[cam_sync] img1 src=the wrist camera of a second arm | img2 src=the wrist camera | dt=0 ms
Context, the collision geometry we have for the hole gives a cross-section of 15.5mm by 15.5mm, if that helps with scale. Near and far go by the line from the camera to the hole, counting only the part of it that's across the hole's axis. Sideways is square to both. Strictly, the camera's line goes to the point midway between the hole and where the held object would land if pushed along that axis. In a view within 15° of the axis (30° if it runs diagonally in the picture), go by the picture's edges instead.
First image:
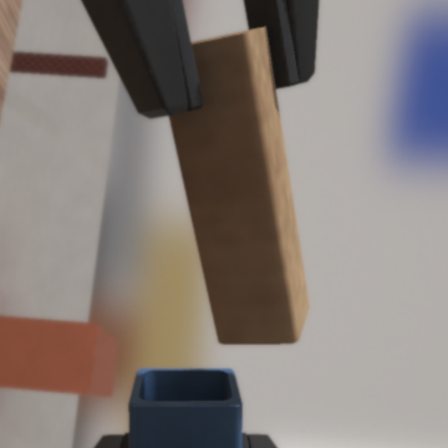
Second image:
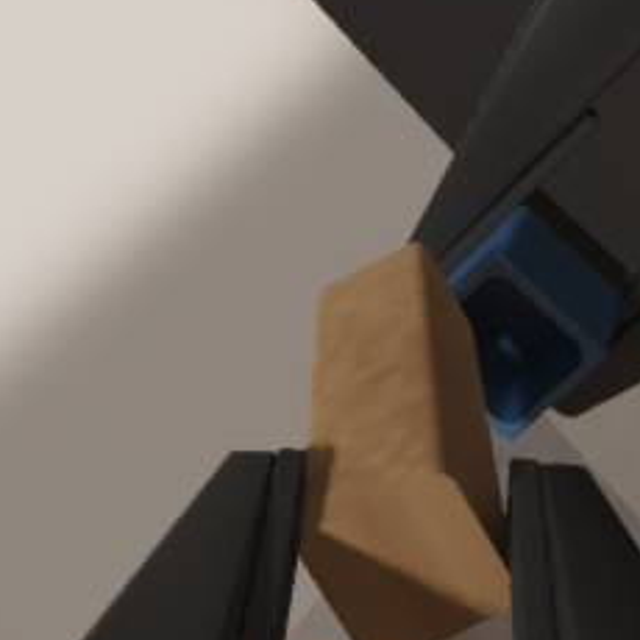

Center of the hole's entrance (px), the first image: (185, 384)
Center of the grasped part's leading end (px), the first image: (264, 323)
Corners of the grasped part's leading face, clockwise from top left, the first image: (236, 305), (311, 302), (297, 344), (215, 344)
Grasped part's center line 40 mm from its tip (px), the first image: (221, 89)
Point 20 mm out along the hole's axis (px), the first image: (185, 271)
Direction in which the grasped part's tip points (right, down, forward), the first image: [0.21, 0.92, 0.33]
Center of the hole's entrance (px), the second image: (502, 350)
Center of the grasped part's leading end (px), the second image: (396, 314)
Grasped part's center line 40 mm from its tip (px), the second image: (406, 519)
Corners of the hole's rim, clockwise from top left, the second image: (416, 345), (497, 268), (591, 356), (507, 430)
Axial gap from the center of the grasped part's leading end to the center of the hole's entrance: 11.0 mm
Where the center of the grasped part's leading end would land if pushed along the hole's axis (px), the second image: (421, 273)
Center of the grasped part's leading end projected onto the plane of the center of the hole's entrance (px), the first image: (263, 384)
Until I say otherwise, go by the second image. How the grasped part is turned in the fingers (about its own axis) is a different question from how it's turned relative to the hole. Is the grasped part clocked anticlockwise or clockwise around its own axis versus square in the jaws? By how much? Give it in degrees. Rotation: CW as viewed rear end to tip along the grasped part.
Anticlockwise, 30 degrees
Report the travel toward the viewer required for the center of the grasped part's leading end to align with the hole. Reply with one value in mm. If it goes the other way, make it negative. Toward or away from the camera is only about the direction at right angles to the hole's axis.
-4.0
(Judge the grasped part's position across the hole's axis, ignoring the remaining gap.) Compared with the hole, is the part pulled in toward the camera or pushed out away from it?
Pulled in
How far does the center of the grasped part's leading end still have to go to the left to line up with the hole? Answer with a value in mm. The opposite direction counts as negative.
-13.1
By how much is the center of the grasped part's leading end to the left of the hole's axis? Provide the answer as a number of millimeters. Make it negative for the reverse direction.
+13.1
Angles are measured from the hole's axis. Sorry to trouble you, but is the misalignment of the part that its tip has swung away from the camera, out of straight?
Yes
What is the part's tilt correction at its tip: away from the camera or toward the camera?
The tip needs 10° toward the camera.
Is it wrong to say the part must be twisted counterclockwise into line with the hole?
No
